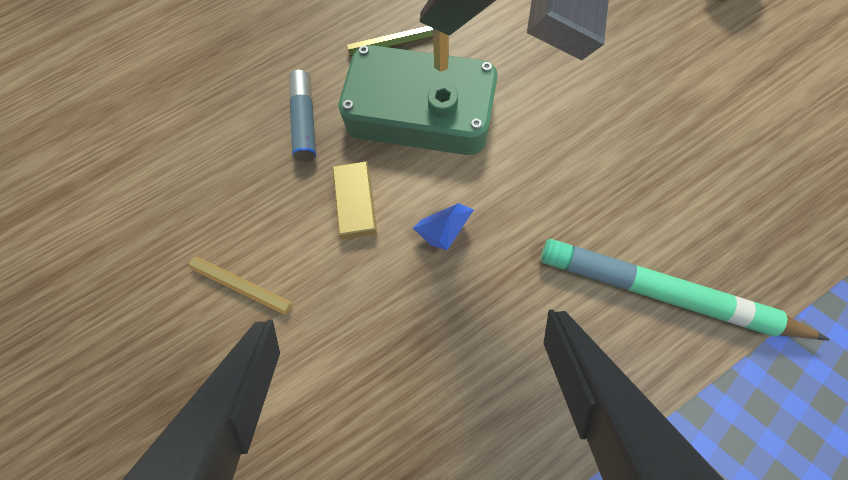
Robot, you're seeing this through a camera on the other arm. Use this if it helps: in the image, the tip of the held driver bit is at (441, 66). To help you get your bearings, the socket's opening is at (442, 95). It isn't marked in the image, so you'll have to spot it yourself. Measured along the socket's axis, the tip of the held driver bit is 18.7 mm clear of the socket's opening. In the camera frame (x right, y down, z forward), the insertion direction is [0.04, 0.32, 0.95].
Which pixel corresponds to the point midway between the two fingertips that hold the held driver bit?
(437, 11)
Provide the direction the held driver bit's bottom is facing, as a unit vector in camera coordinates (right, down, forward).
[0.04, 0.33, 0.94]
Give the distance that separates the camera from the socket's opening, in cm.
20.2 cm
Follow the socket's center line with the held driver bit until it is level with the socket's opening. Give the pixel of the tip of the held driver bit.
(441, 96)
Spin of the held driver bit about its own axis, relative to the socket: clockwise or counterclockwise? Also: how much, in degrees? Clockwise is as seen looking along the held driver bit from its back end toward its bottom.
Counterclockwise, 0.4°
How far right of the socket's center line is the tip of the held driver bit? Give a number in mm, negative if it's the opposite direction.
-0.6
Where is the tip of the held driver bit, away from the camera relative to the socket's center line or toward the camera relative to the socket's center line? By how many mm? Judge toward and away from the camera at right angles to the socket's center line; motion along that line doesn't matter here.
Toward, 0.4 mm
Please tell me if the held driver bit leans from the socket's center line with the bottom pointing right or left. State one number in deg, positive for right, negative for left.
0.3
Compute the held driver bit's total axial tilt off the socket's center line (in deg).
0.6°
